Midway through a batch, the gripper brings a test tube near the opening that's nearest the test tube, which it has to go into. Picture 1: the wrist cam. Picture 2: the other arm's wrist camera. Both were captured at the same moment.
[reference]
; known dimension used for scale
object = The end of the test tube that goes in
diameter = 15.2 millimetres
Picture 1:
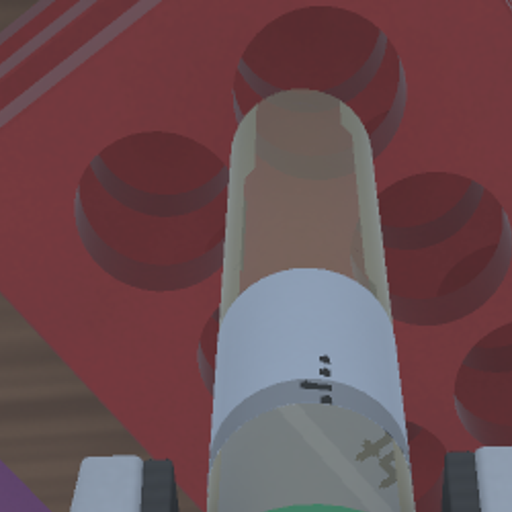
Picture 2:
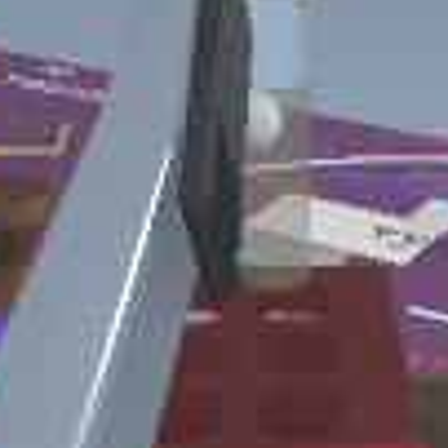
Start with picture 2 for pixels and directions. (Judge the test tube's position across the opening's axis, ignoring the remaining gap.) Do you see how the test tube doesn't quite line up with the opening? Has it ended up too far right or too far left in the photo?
It's ended up too far left.
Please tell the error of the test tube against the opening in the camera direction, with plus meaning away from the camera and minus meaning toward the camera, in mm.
-2.3 mm
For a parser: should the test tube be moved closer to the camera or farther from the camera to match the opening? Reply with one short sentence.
It should be moved farther from the camera.
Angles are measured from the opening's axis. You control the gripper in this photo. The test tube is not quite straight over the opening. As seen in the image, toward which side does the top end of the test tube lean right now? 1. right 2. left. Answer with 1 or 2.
2
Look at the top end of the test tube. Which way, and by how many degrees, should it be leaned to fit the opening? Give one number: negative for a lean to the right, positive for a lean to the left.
-2.1°
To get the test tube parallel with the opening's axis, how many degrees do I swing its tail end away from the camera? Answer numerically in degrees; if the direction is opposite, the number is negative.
-0.9
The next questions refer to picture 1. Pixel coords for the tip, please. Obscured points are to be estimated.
(301, 156)
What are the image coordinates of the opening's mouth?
(319, 95)
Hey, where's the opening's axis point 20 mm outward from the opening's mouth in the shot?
(331, 162)
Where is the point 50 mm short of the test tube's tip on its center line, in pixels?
(307, 378)
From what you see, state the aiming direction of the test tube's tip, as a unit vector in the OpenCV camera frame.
[-0.02, -0.61, 0.79]
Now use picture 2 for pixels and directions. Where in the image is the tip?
(275, 278)
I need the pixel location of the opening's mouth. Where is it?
(295, 301)
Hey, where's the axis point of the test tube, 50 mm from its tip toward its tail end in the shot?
(273, 55)
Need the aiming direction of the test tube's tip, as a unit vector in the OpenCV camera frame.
[-0.02, 0.96, 0.29]
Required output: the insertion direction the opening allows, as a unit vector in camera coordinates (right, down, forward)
[-0.06, 0.95, 0.30]
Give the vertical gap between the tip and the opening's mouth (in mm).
6.5 mm
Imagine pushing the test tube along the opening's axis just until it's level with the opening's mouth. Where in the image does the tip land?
(274, 305)
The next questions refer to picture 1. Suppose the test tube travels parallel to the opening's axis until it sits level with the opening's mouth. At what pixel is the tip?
(298, 134)
